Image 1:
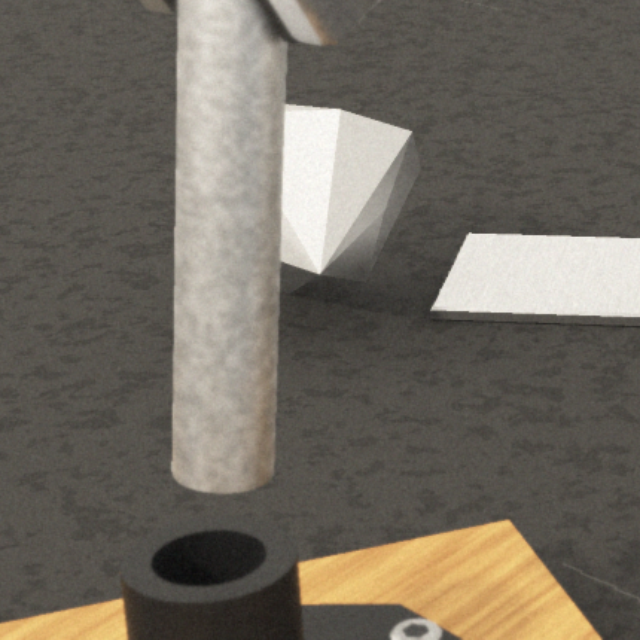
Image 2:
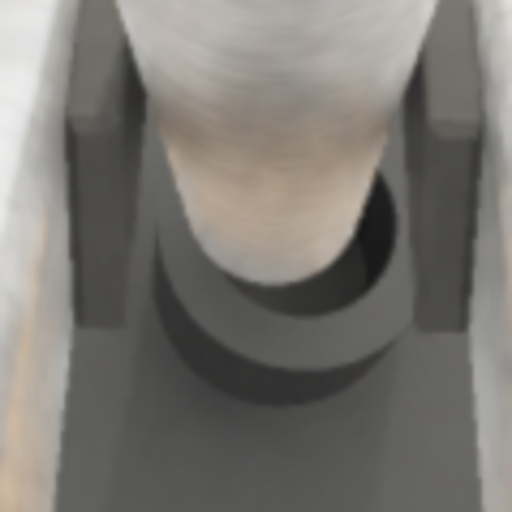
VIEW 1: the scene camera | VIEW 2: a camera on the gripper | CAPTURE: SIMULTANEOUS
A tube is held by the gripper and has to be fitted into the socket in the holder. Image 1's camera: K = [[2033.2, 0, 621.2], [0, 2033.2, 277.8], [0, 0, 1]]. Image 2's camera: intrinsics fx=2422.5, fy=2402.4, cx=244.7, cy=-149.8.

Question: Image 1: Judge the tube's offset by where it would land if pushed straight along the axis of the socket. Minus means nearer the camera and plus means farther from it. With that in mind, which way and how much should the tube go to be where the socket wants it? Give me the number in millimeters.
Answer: +2 mm
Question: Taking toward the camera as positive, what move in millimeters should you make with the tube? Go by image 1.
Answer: -2 mm
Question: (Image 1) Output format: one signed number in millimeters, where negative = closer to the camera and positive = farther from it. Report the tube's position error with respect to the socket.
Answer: -2
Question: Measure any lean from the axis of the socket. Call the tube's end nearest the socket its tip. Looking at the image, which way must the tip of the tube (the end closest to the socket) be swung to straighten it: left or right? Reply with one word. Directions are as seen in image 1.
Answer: right
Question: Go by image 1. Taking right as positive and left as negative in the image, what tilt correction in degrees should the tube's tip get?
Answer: 6°
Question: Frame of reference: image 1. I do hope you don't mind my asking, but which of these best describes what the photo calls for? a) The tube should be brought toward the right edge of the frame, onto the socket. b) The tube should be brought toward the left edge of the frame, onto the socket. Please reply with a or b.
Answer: b
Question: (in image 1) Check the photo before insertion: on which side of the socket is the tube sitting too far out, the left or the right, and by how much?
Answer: The right, 2 mm
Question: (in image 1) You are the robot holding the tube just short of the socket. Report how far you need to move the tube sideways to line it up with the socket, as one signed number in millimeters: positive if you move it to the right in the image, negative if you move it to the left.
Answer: -2 mm
